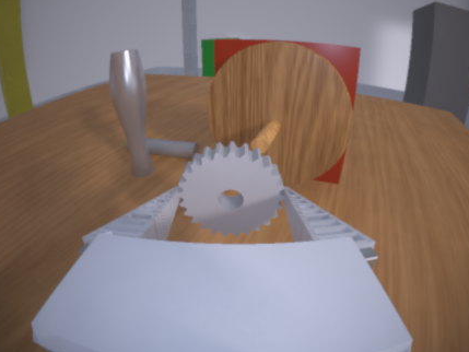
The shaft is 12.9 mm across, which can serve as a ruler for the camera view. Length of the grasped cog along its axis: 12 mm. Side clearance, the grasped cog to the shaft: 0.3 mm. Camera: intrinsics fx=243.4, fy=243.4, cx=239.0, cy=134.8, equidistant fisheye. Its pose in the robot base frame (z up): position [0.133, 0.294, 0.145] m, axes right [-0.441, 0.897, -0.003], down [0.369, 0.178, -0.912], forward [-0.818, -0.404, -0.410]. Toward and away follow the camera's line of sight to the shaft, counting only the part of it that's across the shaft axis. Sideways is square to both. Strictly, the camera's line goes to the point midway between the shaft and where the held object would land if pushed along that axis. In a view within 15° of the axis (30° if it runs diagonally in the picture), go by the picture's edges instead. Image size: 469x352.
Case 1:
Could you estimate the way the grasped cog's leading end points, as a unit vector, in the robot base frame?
[-0.90, -0.44, -0.02]

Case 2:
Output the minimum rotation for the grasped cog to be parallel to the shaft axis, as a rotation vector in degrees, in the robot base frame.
[0, 1, -21]

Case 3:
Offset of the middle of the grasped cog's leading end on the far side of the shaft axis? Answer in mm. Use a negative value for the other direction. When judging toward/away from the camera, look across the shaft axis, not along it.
1.0

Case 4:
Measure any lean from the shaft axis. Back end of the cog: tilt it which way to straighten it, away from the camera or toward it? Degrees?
Away from the camera, 11.5°

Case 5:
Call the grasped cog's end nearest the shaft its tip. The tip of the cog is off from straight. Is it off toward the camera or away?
away

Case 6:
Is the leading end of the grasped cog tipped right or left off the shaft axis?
left

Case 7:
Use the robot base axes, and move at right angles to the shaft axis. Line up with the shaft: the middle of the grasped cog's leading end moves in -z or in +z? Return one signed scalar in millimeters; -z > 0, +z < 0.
-1.1
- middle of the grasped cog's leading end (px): (231, 187)
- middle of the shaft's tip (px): (259, 145)
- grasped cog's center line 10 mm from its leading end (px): (230, 198)
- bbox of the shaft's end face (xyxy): [251, 137, 268, 153]
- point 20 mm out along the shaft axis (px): (251, 157)
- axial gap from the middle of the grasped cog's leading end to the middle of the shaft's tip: 54.5 mm
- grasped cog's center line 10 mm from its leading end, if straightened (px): (224, 197)
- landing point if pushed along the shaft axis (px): (259, 146)
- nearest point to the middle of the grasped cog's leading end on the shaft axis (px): (231, 185)
